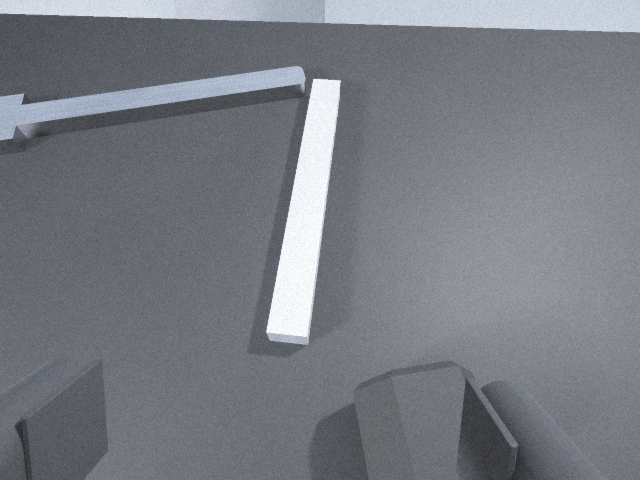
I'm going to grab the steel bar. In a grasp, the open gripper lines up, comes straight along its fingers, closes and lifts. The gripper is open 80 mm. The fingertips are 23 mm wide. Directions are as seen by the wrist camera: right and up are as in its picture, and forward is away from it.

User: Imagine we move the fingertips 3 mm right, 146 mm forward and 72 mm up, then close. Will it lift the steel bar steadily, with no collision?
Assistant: Yes

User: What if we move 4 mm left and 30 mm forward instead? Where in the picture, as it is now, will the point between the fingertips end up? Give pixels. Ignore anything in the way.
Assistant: (276, 369)

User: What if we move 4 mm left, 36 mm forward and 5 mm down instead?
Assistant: (278, 380)

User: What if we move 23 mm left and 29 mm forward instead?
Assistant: (213, 370)

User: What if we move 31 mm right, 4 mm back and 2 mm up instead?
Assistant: (421, 413)

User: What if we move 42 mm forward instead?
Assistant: (293, 357)

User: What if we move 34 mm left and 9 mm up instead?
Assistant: (128, 375)

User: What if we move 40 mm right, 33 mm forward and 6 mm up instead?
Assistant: (420, 346)
